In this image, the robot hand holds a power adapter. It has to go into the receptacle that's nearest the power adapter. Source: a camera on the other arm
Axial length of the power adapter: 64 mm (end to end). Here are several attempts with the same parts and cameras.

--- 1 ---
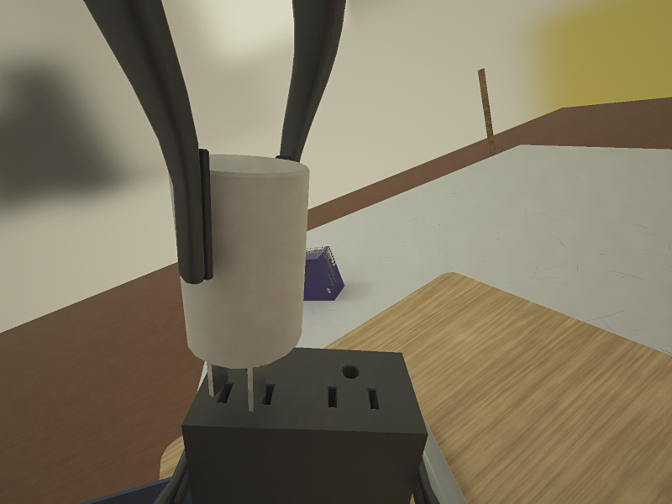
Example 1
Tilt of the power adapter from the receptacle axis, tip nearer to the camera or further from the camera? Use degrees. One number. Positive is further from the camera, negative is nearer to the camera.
0

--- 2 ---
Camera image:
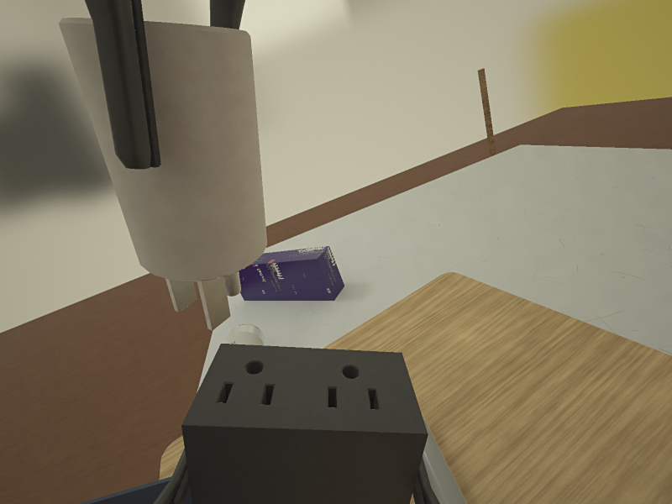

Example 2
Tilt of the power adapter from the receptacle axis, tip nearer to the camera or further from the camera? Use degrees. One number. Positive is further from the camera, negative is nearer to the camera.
9
